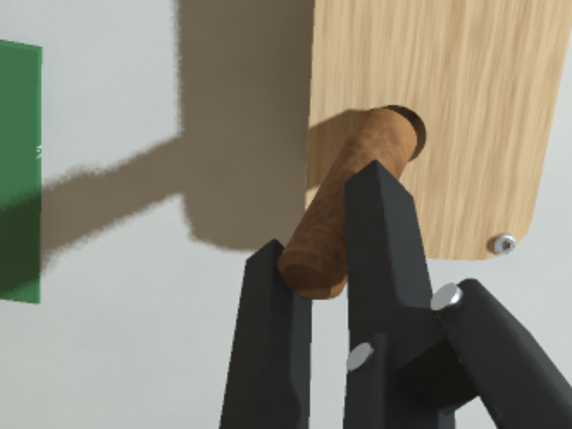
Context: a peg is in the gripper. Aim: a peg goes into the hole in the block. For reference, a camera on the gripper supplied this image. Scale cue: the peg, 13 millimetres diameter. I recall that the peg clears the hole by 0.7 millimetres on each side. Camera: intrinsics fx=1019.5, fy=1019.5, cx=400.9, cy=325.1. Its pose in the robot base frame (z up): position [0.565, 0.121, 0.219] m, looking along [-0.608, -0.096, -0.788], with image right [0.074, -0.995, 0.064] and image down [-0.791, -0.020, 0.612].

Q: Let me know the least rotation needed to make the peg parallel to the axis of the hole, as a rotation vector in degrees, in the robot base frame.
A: [22, 16, 0]

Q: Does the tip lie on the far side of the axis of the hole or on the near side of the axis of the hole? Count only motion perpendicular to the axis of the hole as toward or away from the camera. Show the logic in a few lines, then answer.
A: Tip at (390, 127), hole at (392, 136)
Gap along the axis ≈ 2.4 mm
Pushed straight in, it lands at (389, 122)
Its miss has a component of 14.4 px to the near side
Scale that way ≈ 4.33 px/mm
Offset = 14.4 / 4.33 = 3.3 mm
So: near side

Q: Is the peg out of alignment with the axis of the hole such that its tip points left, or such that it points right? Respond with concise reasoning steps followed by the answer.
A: Tip at (390, 127)
30 mm back along its center line: (335, 229)
If it were straight, that would be at (399, 202)
The difference has a component of 67.5 px left
At about 5.36 px/mm, that's 67.5 / 5.36 = 12.6 mm
Its rear end leans asin(12.6 / 30) = 25° that way, so its tip points right
So: right

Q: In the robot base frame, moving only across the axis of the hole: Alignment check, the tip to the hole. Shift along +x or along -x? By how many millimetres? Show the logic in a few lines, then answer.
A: Move right ≈ 0.3 mm, along [0.18, -0.98, 0.00]
Move to the far side ≈ 3.3 mm, along [-0.98, -0.18, 0.00]
x: 0.3 × 0.18 + 3.3 × -0.98 = -3.2 mm
So: -x, 3.2 mm

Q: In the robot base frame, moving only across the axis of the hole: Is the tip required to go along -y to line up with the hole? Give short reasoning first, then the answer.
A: Move right ≈ 0.3 mm, along [0.18, -0.98, 0.00]
Move to the far side ≈ 3.3 mm, along [-0.98, -0.18, 0.00]
y: 0.3 × -0.98 + 3.3 × -0.18 = -0.9 mm
So: yes

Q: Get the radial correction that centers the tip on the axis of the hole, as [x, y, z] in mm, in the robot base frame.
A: [-3.2, -0.8, 0.0]

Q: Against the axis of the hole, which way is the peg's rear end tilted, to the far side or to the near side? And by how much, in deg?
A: far side, 13°

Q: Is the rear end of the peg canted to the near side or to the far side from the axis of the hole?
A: far side

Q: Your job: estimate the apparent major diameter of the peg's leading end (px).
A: 47 px

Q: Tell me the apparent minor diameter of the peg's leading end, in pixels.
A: 32 px

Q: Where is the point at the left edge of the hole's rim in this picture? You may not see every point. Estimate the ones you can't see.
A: (358, 140)

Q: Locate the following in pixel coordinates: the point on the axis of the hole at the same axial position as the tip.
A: (393, 141)

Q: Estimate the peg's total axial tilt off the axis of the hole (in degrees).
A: 28°
